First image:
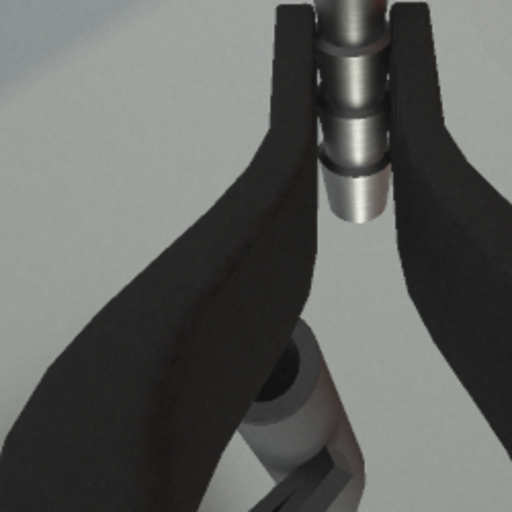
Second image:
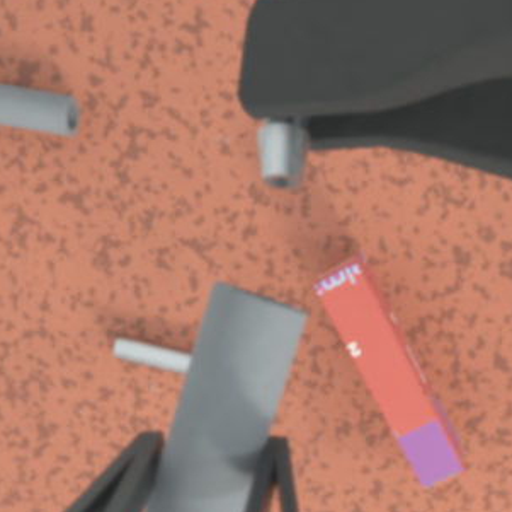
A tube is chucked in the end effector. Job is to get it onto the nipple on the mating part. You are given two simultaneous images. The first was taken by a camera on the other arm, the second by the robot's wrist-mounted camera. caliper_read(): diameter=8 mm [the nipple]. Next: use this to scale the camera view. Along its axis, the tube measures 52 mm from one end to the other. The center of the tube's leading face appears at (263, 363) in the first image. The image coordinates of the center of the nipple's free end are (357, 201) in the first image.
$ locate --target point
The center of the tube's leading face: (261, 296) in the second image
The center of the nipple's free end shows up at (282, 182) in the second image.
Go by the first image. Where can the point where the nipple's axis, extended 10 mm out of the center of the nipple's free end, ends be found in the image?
(360, 267)
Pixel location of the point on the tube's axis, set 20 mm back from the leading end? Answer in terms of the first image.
(290, 411)
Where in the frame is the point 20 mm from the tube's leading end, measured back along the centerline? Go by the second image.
(217, 436)
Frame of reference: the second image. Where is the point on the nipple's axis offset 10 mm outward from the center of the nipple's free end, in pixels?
(279, 249)
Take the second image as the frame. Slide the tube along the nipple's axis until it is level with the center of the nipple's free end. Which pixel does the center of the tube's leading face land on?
(267, 147)
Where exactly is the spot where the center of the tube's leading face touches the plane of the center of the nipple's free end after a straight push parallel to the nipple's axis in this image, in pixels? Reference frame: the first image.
(249, 234)
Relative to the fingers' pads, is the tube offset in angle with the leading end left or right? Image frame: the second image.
right
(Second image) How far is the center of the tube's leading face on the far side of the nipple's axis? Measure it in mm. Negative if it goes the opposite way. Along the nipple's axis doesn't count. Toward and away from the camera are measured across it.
-12
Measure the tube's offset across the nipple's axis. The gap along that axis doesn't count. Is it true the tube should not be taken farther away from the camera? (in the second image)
No
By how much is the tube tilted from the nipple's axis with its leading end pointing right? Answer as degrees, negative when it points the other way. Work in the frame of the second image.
15
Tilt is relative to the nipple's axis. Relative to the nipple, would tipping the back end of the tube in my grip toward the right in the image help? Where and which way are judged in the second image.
Yes
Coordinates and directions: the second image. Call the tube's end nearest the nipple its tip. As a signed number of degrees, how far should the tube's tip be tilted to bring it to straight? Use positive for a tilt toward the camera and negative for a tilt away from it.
-15°
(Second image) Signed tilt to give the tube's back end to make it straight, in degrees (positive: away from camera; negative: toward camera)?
-15°
